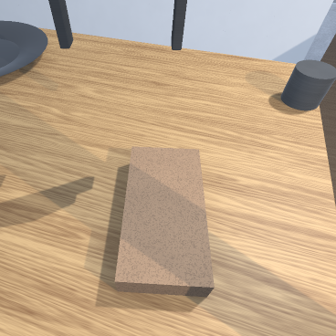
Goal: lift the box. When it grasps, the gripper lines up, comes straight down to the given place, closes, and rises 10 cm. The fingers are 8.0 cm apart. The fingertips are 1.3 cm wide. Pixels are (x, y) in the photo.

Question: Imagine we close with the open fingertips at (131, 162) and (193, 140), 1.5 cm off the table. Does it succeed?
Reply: No
